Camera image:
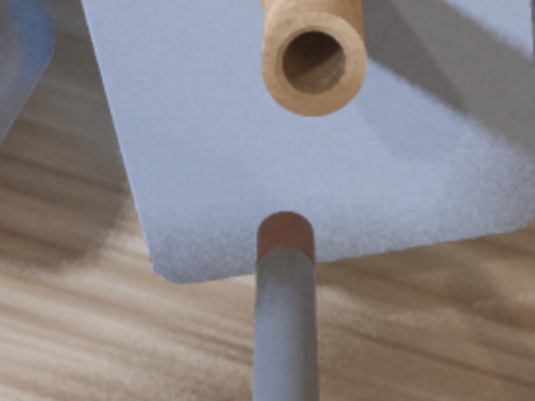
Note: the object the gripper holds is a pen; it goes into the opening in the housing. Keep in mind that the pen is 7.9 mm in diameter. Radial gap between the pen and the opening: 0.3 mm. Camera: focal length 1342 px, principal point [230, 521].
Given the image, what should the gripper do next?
Tilt the pen's back end 6 degrees toward the camera, pivoting on its leading end. Move the pen 3.7 mm right and 21.2 mm toward the camera. Then guide it straight in.
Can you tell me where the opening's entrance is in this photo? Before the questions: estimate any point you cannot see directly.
[313, 65]
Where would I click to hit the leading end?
[285, 232]
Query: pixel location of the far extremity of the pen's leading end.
[285, 250]
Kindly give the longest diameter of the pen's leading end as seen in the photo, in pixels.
43 px
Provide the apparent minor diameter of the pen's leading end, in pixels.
37 px
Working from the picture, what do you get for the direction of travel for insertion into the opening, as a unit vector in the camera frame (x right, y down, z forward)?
[0.04, -0.61, 0.79]
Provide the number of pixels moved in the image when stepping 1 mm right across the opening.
7.7
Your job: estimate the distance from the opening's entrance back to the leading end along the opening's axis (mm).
4.9 mm
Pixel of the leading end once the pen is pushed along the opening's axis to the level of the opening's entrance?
[285, 216]
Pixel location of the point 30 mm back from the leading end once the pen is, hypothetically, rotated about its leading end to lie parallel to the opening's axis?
[282, 343]
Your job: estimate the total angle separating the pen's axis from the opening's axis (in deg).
6 degrees
